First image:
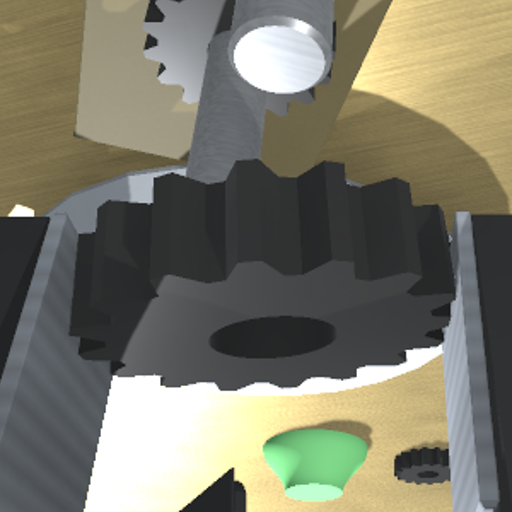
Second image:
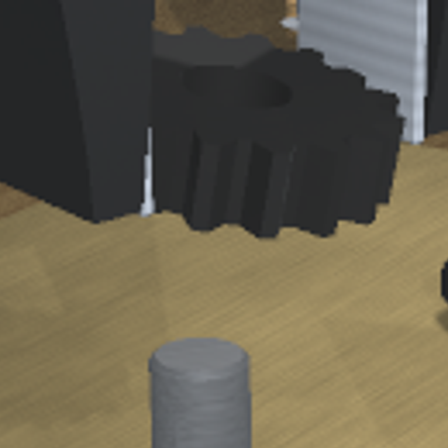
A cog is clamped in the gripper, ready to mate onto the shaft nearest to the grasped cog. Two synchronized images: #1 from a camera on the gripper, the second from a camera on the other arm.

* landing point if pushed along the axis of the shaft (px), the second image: [227, 367]
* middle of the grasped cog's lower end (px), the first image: [270, 253]
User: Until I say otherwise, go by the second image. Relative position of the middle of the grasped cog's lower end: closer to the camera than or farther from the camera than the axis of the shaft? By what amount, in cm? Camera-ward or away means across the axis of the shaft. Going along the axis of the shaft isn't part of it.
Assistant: closer, 0.35 cm
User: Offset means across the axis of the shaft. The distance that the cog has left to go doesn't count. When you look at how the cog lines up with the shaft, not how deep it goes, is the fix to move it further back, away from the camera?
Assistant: Yes
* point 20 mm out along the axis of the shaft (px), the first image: [262, 229]
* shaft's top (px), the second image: [199, 353]
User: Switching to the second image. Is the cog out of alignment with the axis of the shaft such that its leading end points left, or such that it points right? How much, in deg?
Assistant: left, 9°
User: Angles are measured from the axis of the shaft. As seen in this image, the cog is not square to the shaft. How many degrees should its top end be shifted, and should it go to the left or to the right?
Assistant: 9 degrees, to the left
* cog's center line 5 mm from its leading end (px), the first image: [273, 307]
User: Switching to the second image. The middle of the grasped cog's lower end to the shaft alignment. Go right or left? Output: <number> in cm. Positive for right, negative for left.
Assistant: -0.28
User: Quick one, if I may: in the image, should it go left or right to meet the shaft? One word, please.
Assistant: left
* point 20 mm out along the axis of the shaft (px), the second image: [193, 151]
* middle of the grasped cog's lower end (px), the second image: [223, 168]
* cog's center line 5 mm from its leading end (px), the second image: [231, 115]
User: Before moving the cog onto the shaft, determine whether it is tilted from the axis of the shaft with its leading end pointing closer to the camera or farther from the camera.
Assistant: farther
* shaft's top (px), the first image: [279, 61]
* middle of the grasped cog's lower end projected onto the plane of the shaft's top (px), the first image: [285, 94]
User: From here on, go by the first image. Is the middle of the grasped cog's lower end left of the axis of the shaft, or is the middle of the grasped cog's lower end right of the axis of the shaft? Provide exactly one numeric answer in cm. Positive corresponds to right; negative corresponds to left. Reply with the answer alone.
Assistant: 0.09
